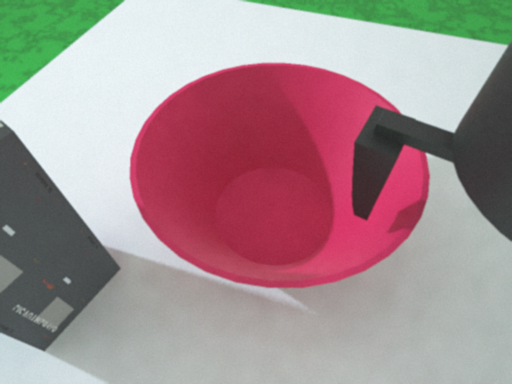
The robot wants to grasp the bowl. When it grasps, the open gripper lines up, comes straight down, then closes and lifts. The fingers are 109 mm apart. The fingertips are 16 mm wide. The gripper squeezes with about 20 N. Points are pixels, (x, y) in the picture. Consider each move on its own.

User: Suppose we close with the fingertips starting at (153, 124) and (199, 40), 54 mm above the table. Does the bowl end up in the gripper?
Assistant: No

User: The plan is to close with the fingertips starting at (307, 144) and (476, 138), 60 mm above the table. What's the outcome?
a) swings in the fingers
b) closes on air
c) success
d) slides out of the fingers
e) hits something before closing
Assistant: a
